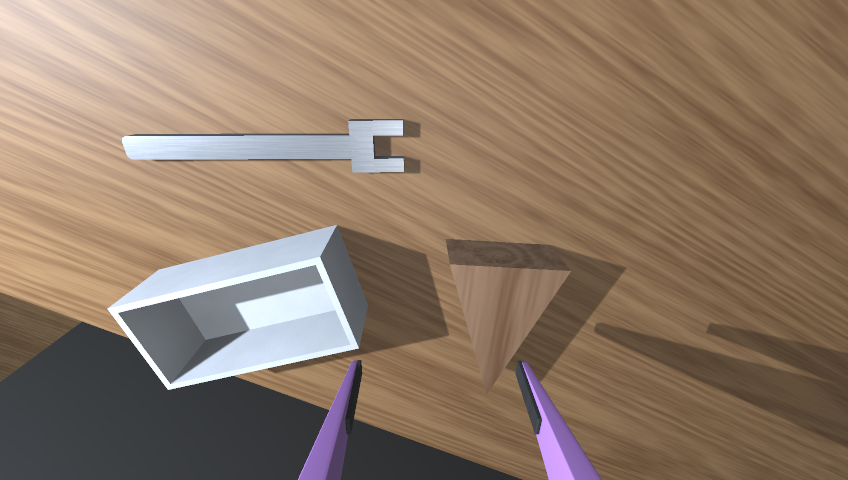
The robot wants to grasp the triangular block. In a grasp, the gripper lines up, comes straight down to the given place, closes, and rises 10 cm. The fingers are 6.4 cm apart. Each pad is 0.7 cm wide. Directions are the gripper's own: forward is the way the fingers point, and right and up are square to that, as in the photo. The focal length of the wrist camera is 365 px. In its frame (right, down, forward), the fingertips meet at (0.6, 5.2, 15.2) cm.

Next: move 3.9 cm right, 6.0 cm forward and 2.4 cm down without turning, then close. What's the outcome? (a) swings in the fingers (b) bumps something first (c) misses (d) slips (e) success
c
